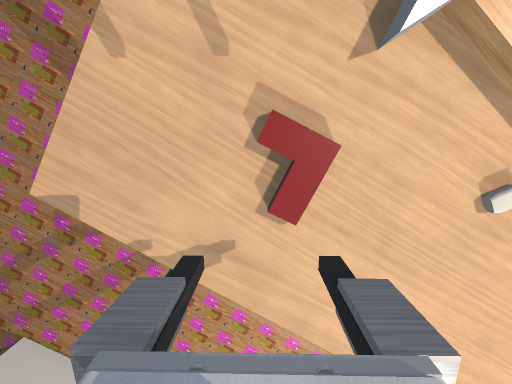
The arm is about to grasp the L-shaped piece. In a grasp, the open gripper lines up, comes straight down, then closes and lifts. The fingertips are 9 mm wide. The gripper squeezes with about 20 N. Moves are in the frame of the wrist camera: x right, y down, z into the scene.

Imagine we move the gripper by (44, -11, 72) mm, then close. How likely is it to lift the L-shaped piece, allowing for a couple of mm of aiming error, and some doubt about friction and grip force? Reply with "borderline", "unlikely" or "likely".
unlikely

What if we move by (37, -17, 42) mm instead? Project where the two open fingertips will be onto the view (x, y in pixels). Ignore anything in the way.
(262, 224) and (349, 224)

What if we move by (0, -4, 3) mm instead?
(205, 254) and (316, 254)

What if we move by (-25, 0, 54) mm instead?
(190, 240) and (270, 241)

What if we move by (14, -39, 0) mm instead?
(227, 197) and (341, 197)
